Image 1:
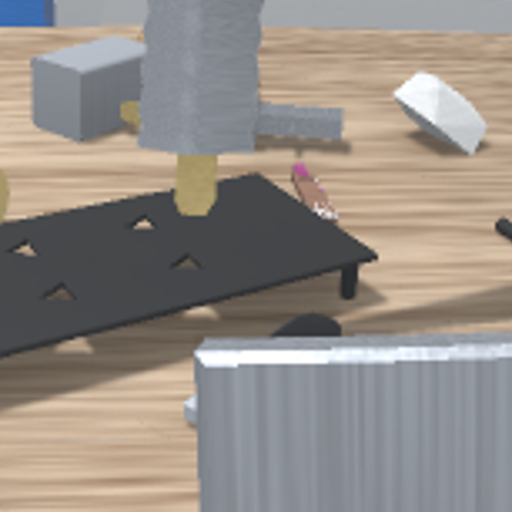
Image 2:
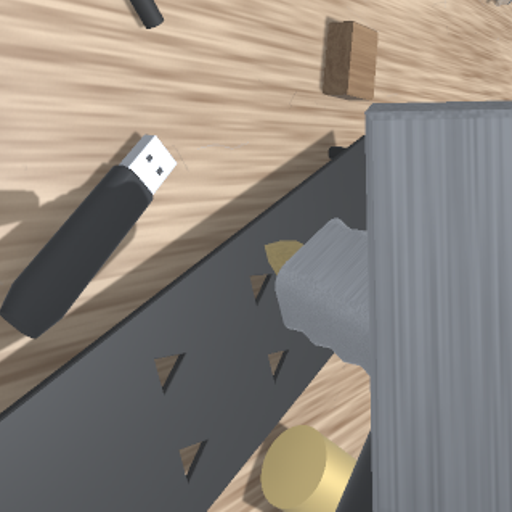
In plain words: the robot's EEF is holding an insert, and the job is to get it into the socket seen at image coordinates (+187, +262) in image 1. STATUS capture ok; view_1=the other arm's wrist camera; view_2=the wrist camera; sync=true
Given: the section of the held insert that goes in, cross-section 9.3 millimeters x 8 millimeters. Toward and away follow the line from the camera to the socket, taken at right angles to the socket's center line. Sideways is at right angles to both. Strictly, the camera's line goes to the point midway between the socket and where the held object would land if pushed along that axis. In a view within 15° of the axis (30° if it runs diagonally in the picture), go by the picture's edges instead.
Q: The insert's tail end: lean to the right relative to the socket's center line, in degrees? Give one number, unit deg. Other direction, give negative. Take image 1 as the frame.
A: 2
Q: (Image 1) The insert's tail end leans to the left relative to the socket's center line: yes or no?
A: No
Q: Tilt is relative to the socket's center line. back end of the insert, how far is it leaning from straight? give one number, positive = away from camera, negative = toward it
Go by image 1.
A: +15°
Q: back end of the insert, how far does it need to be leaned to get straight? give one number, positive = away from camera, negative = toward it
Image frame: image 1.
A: -15°
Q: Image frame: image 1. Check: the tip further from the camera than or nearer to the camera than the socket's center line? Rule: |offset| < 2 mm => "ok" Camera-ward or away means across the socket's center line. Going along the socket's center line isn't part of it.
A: Nearer
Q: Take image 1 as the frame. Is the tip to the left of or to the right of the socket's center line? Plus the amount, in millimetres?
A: 0.9 mm right
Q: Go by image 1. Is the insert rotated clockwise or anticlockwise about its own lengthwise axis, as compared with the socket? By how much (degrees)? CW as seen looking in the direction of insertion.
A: 12° anticlockwise
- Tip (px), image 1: (192, 213)
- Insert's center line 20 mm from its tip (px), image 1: (196, 125)
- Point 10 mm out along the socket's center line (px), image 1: (188, 228)
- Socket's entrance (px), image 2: (168, 369)
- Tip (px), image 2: (271, 249)
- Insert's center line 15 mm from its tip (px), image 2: (314, 272)
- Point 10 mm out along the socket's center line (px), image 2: (197, 375)
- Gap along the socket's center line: 29.6 mm
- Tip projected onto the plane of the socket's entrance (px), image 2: (185, 239)
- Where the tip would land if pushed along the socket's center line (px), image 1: (190, 325)
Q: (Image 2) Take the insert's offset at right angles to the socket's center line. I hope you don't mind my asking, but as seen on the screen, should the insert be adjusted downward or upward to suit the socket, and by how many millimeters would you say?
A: Downward, 31.6 mm
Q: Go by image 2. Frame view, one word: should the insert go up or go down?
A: down
